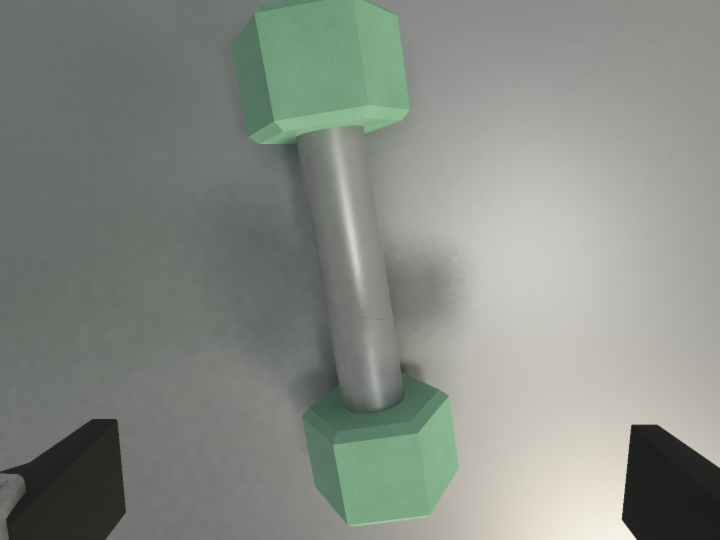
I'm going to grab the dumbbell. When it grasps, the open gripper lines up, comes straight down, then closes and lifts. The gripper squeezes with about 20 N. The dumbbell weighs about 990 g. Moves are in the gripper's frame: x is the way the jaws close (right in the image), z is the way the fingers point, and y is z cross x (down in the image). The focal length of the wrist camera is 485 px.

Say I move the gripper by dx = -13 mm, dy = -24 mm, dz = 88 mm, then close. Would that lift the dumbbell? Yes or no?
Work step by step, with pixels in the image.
Open fingertips: [201, 275] and [476, 276]
Their height above the table: 20 mm
Way in: clear.
The fingers overlap it by 17 mm from their tips.
Width at the pads: 26 mm
Once gripped, the pads press on it about 5° from head-on.
Weight: about 990 g
Center of mass: [352, 271], 3 mm horizontally from the middle of where it's gripped
The pads can hold that.
Answer: Yes

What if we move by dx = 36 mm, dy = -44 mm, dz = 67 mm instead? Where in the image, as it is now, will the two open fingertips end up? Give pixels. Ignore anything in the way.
[322, 229] and [644, 230]
